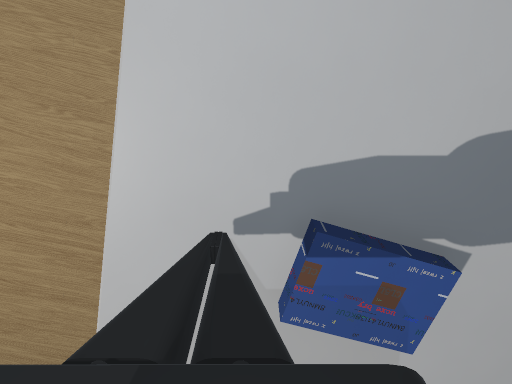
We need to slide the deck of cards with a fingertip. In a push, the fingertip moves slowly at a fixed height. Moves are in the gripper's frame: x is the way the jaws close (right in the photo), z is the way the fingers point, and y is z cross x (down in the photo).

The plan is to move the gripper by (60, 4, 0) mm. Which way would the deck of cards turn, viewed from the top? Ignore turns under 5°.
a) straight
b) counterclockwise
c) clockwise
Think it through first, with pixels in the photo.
The push goes from (218, 239) to (325, 246).
In the photo, it goes mostly right.
The center of mass is at (363, 288). Projected to the push's height, it's at (365, 293).
The push's line passes above the center of mass.
Pushing right, above the center of mass, turns it clockwise.
Answer: c
